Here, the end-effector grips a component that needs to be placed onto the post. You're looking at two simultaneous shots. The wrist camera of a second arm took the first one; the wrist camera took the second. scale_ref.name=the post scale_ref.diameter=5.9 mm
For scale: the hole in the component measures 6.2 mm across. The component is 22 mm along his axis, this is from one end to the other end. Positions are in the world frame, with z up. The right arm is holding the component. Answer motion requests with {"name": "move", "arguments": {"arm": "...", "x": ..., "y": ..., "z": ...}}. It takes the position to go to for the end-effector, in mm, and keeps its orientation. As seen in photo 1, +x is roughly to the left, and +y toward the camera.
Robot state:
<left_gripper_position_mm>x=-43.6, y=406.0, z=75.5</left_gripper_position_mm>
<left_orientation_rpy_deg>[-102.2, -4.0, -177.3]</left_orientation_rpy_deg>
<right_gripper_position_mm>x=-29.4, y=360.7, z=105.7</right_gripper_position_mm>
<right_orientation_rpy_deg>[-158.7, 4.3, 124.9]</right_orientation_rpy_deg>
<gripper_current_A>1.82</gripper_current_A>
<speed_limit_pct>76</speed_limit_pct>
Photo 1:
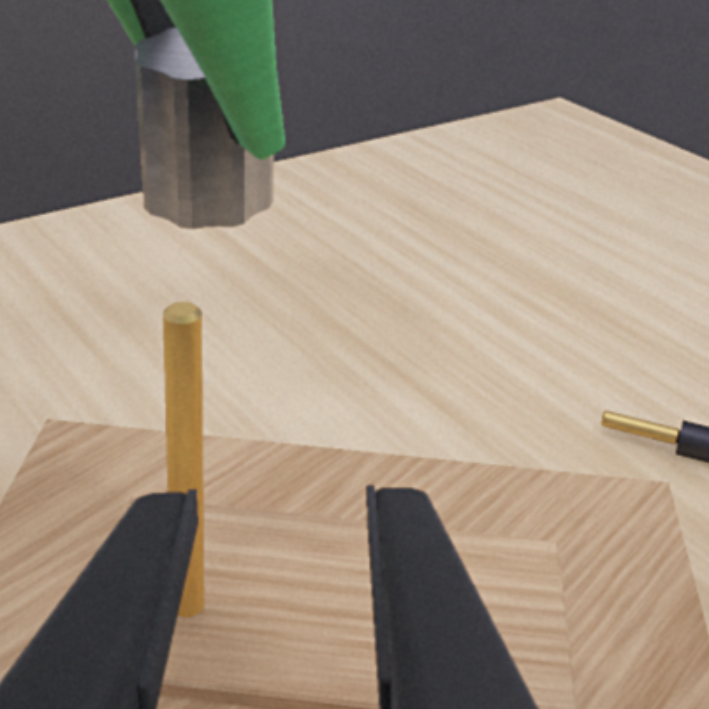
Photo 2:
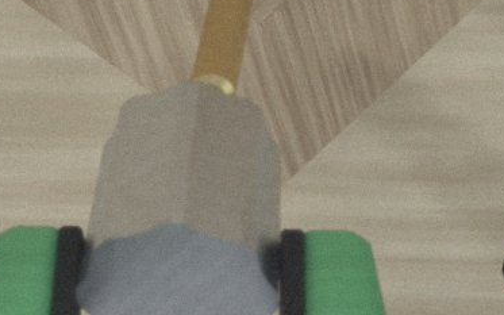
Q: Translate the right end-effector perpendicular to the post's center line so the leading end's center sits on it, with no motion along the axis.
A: {"name": "move", "arguments": {"arm": "right", "x": -25.8, "y": 363.0, "z": 105.7}}
